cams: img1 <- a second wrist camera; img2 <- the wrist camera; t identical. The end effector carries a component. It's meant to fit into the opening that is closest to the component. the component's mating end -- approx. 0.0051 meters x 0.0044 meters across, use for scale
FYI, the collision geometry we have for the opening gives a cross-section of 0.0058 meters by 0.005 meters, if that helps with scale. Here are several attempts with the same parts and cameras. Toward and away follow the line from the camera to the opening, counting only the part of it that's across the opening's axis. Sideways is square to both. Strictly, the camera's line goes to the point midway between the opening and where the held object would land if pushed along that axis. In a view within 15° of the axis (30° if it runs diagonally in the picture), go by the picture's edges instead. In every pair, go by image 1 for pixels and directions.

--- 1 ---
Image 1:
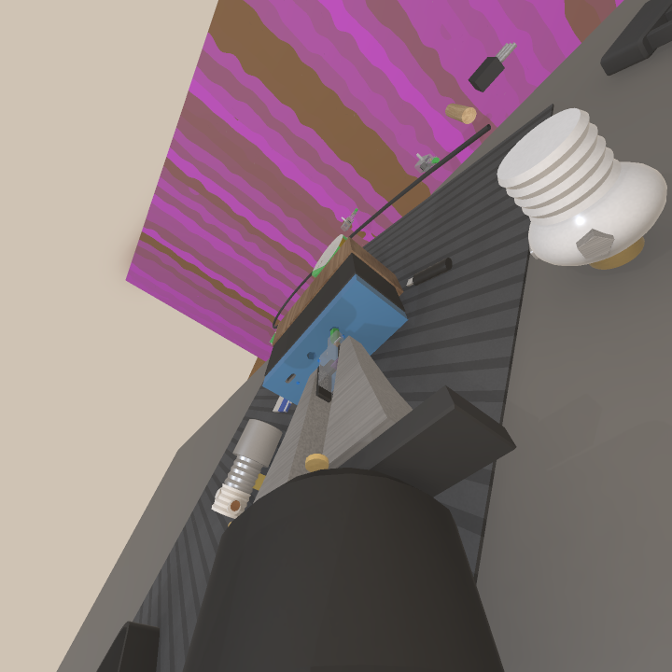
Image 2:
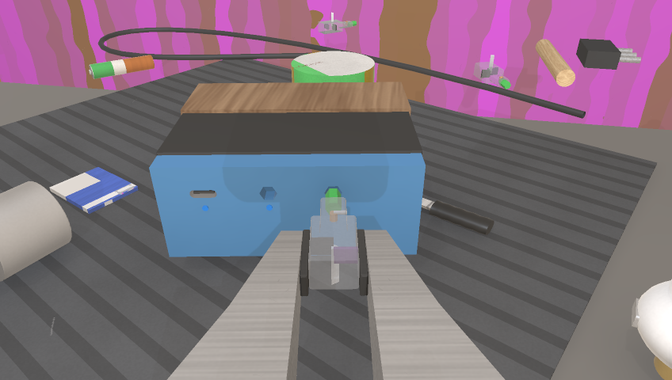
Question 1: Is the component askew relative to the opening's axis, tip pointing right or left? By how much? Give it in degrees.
0°
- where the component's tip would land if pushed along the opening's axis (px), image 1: (335, 330)

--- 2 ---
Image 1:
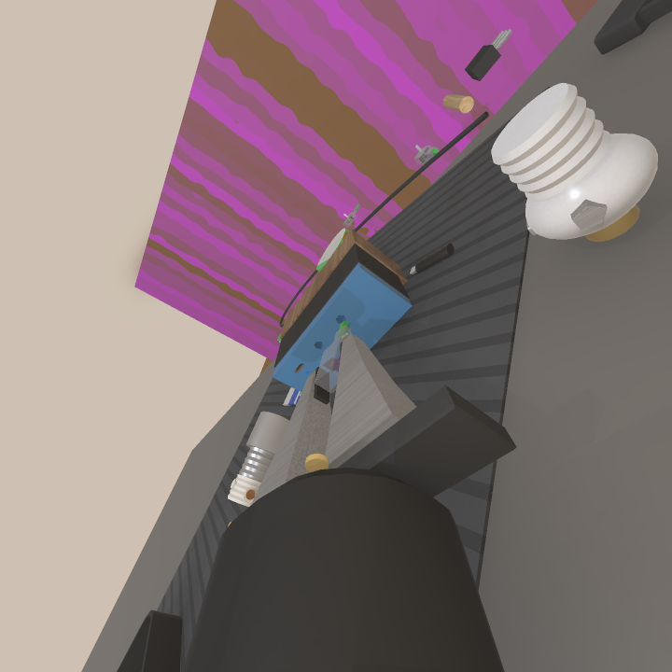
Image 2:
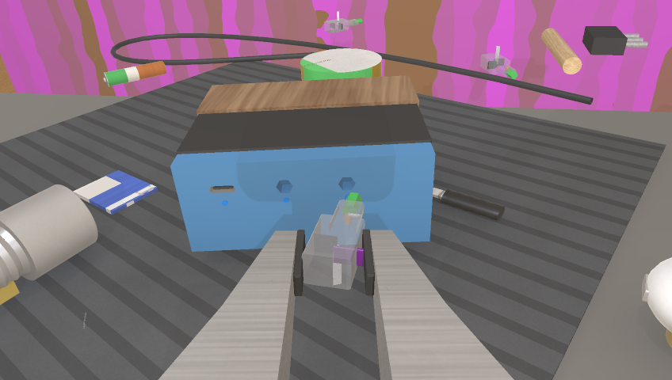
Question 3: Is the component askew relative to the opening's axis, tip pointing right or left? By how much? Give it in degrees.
right, 11°
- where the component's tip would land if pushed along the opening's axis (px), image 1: (344, 317)

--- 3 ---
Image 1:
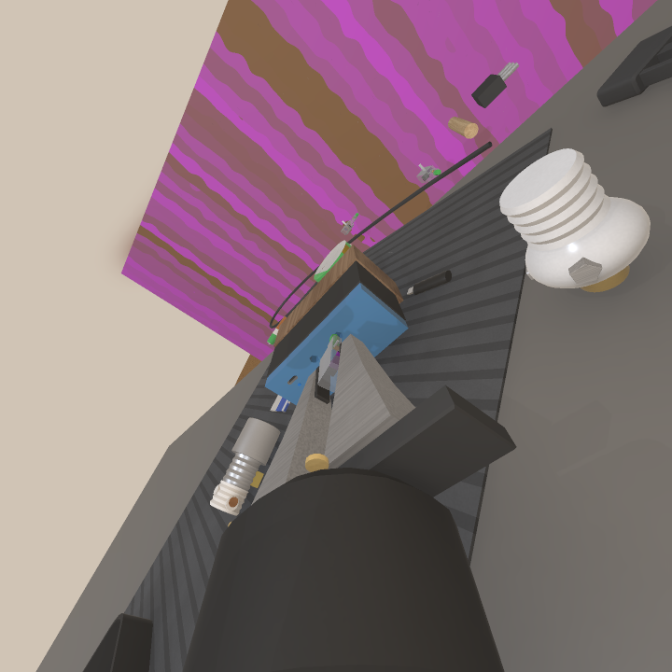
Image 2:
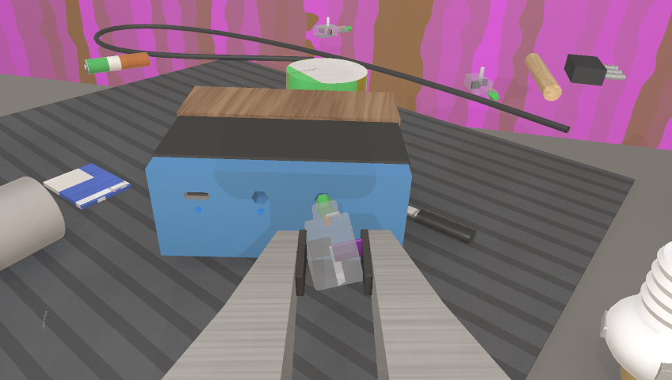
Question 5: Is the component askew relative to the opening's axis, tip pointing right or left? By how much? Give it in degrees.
0°
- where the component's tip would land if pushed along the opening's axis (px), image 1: (334, 332)

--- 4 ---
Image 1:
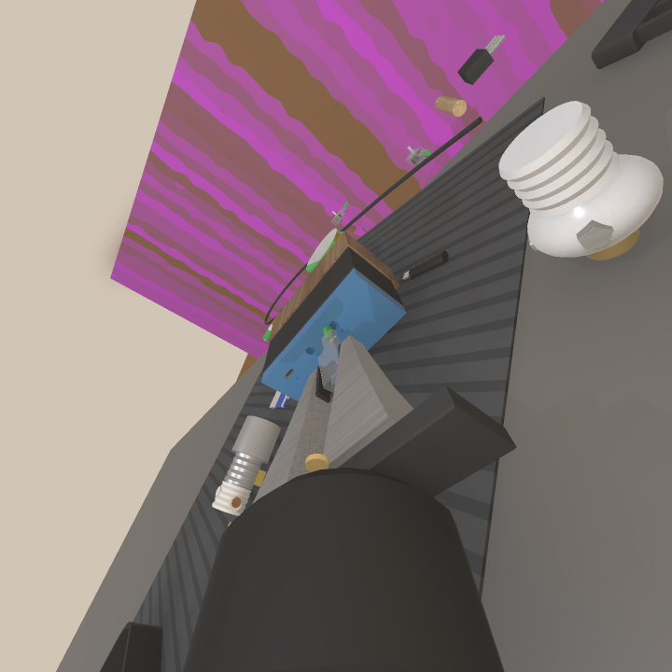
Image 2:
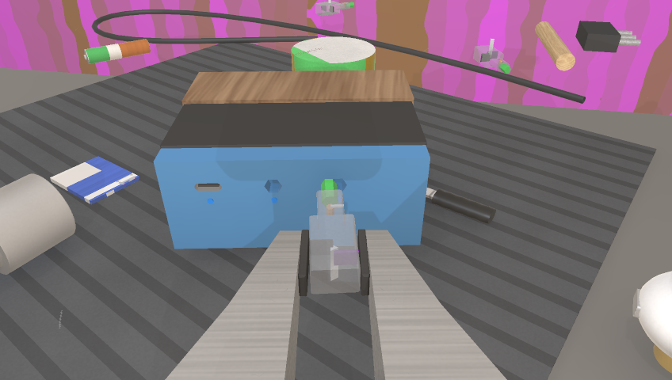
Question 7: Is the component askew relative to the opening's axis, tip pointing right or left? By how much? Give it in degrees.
left, 6°
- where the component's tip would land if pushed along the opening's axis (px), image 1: (327, 327)

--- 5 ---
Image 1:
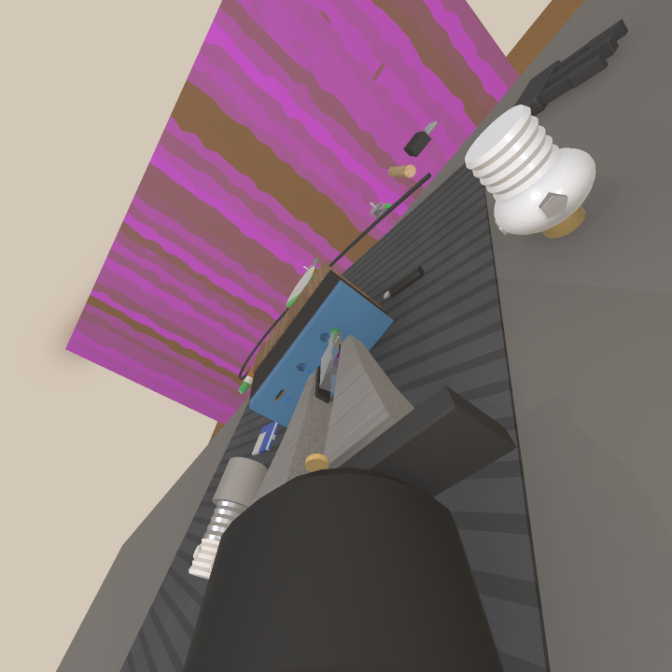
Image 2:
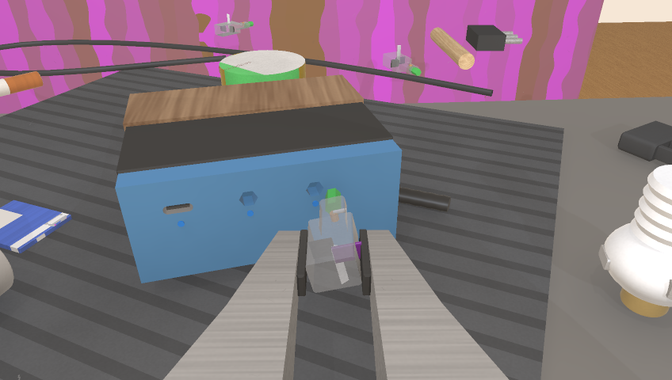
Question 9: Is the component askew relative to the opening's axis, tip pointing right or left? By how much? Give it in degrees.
right, 13°
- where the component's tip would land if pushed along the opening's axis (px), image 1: (334, 331)
